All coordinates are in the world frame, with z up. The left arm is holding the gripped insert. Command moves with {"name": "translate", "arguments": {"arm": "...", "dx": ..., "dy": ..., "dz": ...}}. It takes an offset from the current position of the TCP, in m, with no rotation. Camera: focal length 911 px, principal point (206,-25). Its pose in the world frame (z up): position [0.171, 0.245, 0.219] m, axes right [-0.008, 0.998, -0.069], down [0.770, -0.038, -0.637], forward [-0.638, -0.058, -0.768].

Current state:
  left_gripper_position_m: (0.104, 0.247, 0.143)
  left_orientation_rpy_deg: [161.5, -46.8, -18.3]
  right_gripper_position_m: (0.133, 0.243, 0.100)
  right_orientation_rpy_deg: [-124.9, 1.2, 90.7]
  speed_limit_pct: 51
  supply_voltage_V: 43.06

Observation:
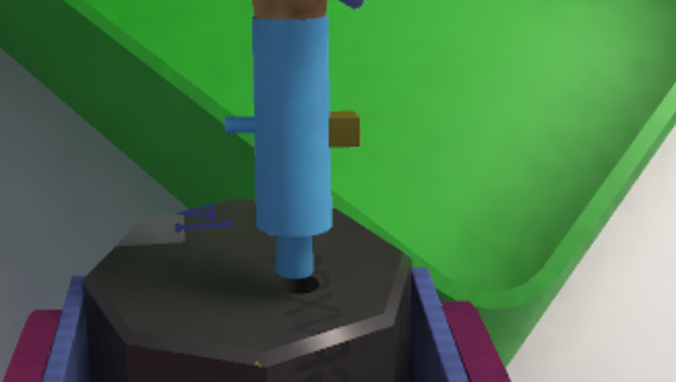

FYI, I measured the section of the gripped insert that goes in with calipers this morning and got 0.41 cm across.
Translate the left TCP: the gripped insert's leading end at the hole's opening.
{"name": "translate", "arguments": {"arm": "left", "dx": 0.000, "dy": 0.001, "dz": -0.004}}

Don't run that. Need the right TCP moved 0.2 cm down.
{"name": "translate", "arguments": {"arm": "right", "dx": 0.000, "dy": 0.000, "dz": -0.002}}
